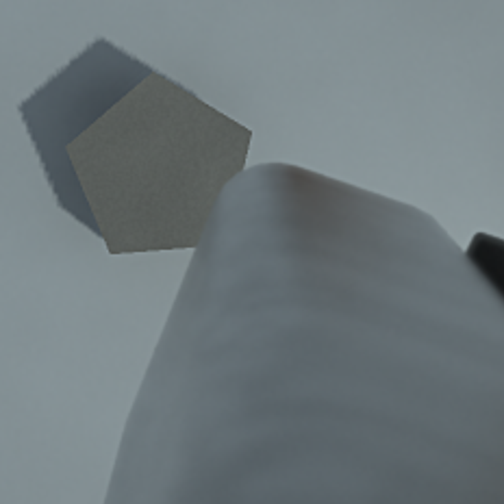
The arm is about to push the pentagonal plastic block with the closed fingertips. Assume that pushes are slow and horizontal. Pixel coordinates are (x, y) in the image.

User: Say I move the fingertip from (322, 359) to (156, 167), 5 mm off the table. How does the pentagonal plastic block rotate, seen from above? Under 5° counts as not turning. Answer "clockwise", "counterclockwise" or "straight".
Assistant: straight
